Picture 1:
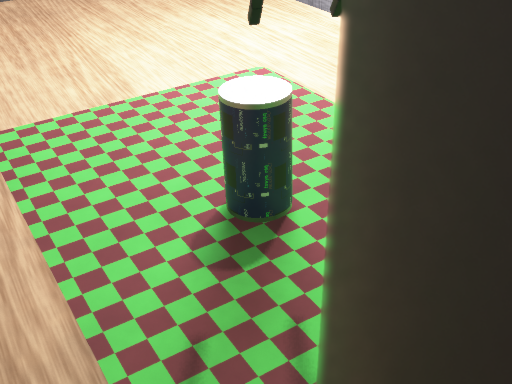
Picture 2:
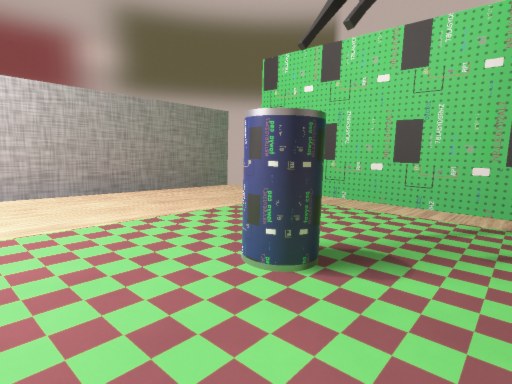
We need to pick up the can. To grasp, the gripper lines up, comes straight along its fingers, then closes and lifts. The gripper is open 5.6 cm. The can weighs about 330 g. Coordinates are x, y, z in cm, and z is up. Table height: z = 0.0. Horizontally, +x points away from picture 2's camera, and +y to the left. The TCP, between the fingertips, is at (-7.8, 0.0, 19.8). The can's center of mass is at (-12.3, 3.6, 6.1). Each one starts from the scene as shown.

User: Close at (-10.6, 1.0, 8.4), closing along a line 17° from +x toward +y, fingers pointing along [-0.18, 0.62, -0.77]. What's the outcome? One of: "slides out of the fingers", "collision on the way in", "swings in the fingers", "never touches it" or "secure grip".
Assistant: slides out of the fingers

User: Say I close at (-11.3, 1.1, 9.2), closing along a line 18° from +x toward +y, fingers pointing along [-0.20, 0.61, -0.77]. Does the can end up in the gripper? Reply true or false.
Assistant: false

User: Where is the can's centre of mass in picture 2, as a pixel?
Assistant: (282, 187)

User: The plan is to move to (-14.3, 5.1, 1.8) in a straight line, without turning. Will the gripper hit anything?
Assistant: Yes

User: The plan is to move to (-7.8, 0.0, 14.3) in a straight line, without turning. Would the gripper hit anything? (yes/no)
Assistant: no
